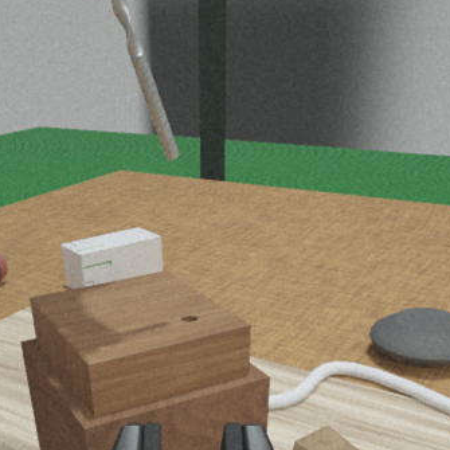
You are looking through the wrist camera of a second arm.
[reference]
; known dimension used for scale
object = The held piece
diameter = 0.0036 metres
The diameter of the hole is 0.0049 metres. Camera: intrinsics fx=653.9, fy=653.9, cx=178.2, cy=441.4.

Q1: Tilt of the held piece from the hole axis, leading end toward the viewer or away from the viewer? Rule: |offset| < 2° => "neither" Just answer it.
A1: away
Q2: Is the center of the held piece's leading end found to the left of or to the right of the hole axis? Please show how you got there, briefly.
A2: Leading end at [173, 157], hole at [189, 318]
Gap along the axis ≈ 45.1 mm
Pushed straight in, it lands at [178, 316]
Its miss has a component of 10.6 px to the left
Scale that way ≈ 3.3 px/mm
Offset = 10.6 / 3.3 = 3.2 mm
Answer: left
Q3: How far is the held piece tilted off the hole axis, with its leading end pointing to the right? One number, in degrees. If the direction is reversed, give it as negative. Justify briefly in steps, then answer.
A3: Leading end at [173, 157]
30 mm back along its center line: [129, 34]
If it were straight, that would be at [168, 23]
The difference has a component of 38.7 px to the left
At about 4.19 px/mm, that's 38.7 / 4.19 = 9.2 mm
Its top leans asin(9.2 / 30) = 18° that way, so its leading end points to the right
Answer: 18
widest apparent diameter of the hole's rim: 16 px
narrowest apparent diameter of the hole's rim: 6 px
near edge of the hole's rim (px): [189, 321]
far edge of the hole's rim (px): [189, 314]
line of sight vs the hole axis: 67°
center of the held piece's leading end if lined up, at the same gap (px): [185, 157]
